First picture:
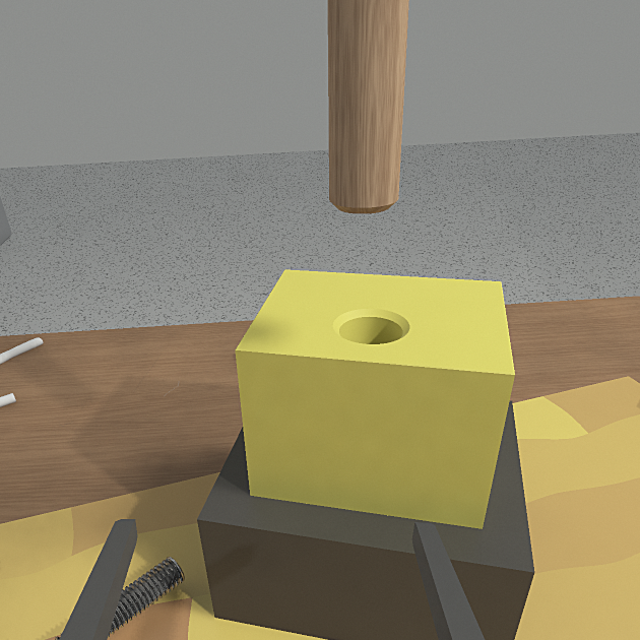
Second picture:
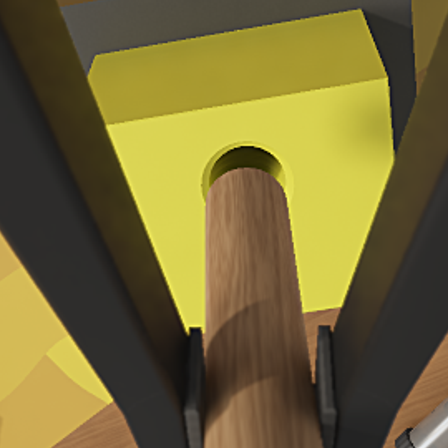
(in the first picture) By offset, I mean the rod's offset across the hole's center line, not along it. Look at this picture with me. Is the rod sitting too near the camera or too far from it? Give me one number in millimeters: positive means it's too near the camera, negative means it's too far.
+15 mm
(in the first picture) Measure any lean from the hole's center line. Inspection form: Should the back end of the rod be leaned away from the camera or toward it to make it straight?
The back end should be leaned 2° toward the camera.
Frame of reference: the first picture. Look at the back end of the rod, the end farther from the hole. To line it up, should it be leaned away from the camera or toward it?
Toward it
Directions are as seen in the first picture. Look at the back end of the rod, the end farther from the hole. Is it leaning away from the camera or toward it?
Away
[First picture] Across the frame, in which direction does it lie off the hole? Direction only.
left
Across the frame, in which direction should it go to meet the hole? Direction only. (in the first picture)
right
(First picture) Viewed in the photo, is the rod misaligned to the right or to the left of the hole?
Left
